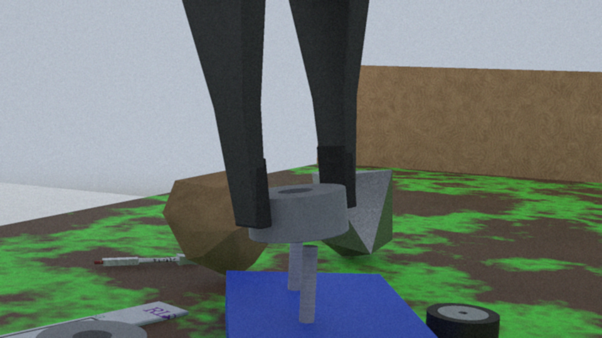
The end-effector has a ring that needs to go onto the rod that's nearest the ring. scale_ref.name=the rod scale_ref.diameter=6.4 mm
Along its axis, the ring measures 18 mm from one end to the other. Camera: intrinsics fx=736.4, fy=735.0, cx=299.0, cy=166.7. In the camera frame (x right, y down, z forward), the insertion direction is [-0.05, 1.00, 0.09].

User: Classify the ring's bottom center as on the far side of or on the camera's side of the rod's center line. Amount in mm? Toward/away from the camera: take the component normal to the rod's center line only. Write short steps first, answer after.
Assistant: Bottom at (299,232), rod at (310,246)
Gap along the axis ≈ 5.9 mm
Pushed straight on, it lands at (298,246)
Its miss has a component of 1.4 px towards the camera
Scale that way ≈ 0.46 px/mm
Offset = 1.4 / 0.46 = 3.0 mm
Final answer: Camera's side, 3.0 mm
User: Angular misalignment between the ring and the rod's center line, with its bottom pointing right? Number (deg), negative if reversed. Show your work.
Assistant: Bottom at (299,232)
10 mm back along its center line: (297,209)
If it were straight, that would be at (300,209)
The difference has a component of 3.2 px left
At about 2.42 px/mm, that's 3.2 / 2.42 = 1.3 mm
Its top leans asin(1.3 / 10) = 7° that way, so its bottom points right
Final answer: +7
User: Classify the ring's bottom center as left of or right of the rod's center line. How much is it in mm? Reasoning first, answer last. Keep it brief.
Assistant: Bottom at (299,232), rod at (310,246)
Gap along the axis ≈ 5.9 mm
Pushed straight on, it lands at (298,246)
Its miss has a component of 11.7 px left
Scale that way ≈ 2.39 px/mm
Offset = 11.7 / 2.39 = 4.9 mm
Final answer: Left, 4.9 mm
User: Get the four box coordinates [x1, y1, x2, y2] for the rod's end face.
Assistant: [302, 244, 317, 247]
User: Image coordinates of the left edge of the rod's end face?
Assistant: (302,245)
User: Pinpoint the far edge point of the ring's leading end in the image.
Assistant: (299,224)
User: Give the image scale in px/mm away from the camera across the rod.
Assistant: 0.5
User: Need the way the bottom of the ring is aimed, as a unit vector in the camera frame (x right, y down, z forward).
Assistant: [0.09, 0.99, 0.10]
